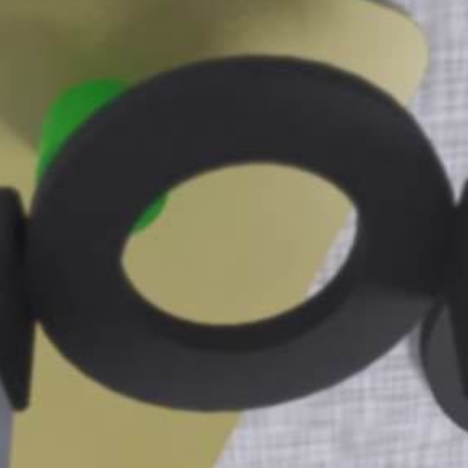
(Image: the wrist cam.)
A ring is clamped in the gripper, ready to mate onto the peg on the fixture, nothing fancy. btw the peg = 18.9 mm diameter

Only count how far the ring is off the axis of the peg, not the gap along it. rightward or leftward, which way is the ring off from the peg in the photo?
rightward
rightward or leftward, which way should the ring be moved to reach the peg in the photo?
leftward
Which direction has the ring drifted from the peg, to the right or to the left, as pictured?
It has drifted to the right.
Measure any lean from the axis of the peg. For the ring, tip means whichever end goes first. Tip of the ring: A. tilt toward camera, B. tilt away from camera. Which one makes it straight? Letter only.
B
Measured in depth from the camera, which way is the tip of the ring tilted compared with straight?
Toward the camera
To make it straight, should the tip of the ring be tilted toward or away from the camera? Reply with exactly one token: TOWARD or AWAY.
AWAY
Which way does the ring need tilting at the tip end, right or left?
Right
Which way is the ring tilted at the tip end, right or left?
Left
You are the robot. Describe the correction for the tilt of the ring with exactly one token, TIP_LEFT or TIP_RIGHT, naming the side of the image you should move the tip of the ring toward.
TIP_RIGHT
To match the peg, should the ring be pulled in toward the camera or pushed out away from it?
Pushed out
